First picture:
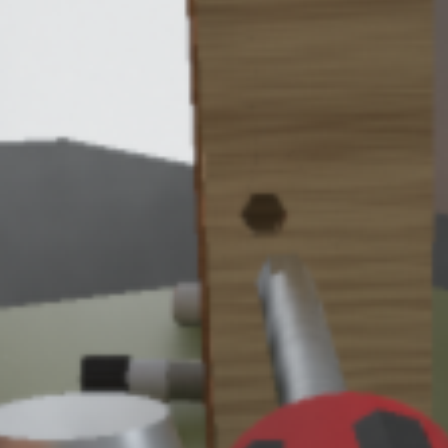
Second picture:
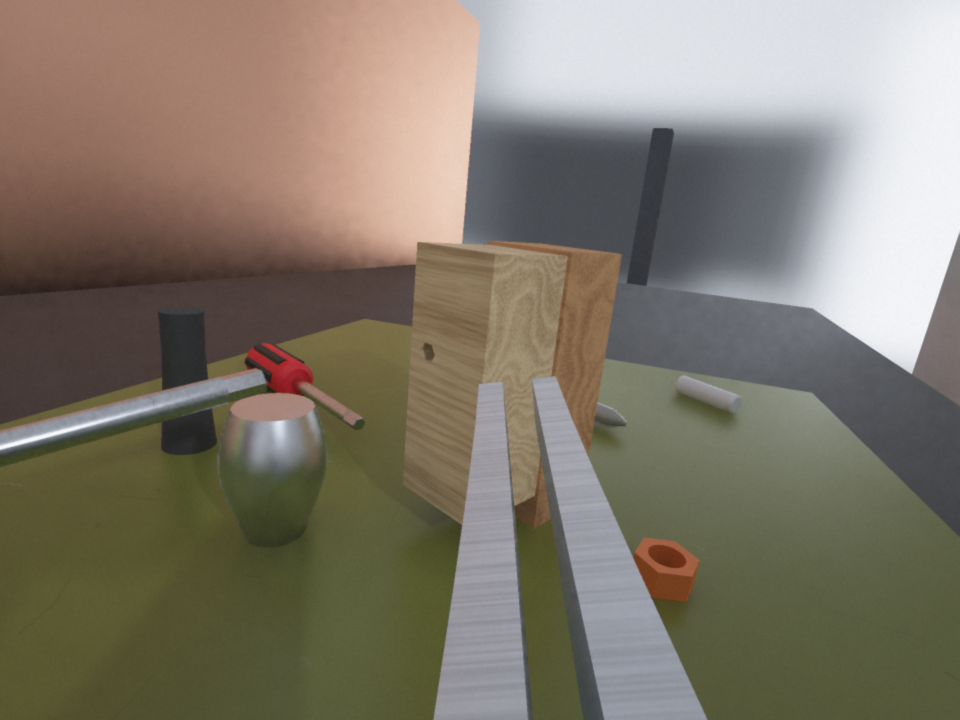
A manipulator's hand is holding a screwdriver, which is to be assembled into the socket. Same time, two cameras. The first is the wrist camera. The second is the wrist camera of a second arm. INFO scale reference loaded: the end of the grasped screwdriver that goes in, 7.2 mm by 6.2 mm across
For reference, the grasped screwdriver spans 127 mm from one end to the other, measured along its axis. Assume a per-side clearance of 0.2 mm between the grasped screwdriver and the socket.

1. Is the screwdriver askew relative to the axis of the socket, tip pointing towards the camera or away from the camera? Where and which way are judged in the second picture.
Towards

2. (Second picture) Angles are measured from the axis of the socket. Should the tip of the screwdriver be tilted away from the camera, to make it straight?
Yes

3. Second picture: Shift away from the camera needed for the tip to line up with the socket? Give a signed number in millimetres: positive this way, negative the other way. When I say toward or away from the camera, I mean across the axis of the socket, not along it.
0

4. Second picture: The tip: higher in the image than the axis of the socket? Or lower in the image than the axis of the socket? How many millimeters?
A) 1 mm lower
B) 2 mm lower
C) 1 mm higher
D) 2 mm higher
A

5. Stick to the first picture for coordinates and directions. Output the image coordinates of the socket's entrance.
(264, 215)

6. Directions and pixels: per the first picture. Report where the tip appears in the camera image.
(284, 277)

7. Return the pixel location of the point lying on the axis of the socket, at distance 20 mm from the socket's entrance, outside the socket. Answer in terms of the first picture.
(270, 232)

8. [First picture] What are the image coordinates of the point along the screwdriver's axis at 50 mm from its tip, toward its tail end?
(317, 417)

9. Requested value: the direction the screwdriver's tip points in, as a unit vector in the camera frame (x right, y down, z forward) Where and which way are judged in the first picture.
[-0.06, -0.46, 0.89]

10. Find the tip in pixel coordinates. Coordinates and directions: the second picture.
(262, 380)

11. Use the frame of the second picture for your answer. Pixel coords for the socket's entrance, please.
(427, 353)

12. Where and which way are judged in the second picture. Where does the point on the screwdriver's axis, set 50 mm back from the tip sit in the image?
(20, 443)

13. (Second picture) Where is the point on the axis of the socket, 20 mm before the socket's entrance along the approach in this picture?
(379, 360)

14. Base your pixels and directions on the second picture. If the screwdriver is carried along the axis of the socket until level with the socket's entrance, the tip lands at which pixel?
(427, 355)

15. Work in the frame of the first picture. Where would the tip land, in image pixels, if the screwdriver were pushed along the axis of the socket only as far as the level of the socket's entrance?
(263, 220)
